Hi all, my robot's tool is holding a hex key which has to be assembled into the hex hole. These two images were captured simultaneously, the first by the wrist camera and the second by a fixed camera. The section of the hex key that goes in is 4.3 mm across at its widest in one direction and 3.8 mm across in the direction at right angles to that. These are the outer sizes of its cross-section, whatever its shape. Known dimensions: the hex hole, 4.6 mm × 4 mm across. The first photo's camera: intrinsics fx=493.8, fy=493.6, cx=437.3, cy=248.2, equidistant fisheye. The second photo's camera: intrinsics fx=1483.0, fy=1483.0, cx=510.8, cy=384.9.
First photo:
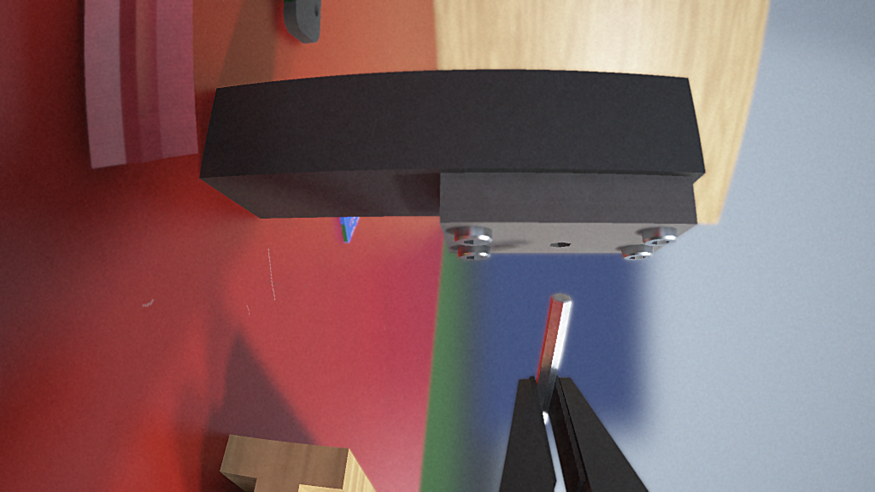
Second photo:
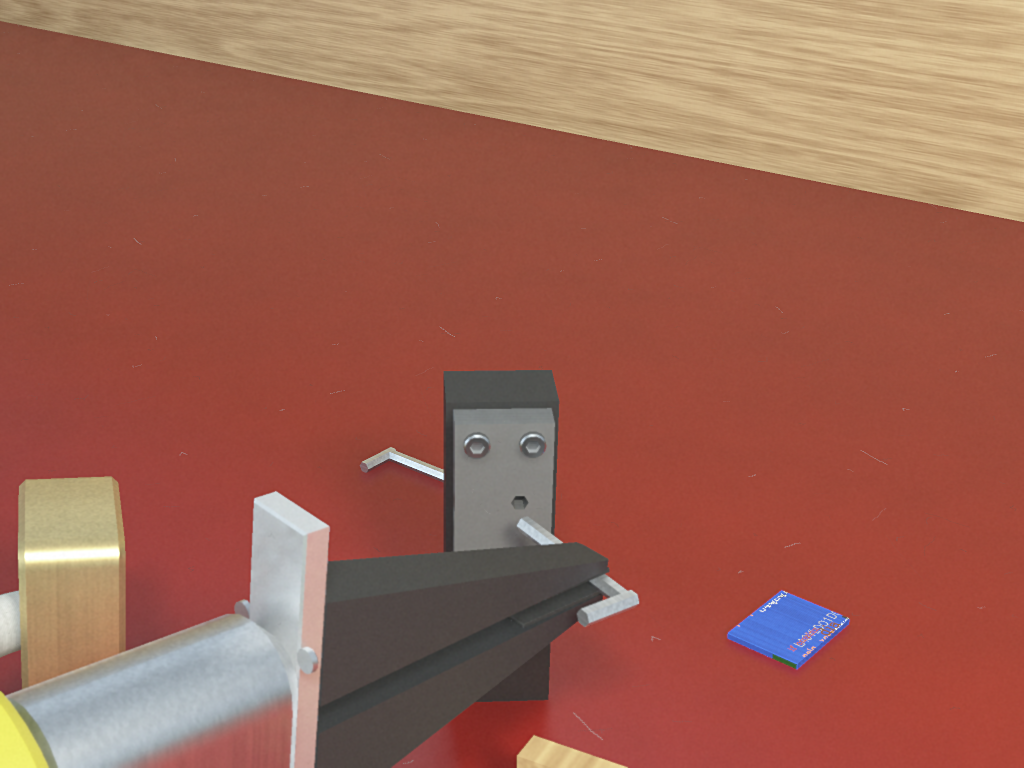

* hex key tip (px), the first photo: (561, 297)
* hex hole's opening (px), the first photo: (560, 244)
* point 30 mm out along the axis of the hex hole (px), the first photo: (561, 397)
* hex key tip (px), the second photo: (522, 523)
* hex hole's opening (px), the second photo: (519, 502)
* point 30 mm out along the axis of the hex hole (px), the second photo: (529, 564)
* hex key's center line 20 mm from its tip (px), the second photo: (574, 562)
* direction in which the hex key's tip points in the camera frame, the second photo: [-0.62, -0.41, 0.67]
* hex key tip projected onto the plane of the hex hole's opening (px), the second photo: (519, 502)
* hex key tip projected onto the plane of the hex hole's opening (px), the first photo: (560, 244)
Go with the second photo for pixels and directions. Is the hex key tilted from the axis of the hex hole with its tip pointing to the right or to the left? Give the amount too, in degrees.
32.9° left
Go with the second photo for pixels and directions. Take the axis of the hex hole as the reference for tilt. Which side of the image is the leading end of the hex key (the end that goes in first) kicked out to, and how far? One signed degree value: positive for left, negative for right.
32.9°
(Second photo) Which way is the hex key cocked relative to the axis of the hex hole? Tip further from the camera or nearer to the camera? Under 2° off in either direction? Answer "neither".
nearer
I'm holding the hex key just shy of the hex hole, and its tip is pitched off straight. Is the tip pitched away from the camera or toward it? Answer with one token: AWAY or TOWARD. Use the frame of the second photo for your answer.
TOWARD
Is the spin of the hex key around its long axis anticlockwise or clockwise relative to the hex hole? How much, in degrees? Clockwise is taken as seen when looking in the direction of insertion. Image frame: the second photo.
4.8° clockwise
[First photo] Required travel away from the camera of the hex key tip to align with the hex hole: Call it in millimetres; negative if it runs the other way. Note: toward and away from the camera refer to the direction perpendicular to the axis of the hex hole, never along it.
+0.1
